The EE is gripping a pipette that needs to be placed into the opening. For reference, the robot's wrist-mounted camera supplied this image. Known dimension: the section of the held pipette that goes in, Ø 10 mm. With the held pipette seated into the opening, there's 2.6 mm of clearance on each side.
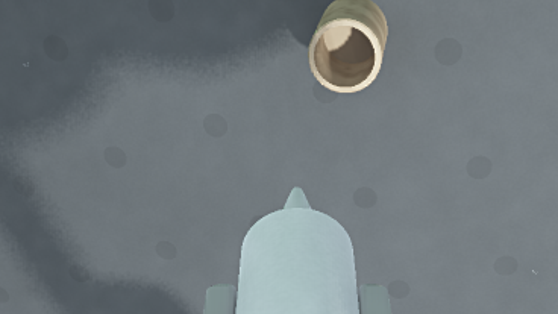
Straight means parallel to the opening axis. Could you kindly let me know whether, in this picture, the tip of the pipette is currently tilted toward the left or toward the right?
The tip is tilted toward the left.
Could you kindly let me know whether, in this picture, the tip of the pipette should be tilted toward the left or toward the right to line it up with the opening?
The tip should be tilted toward the right.
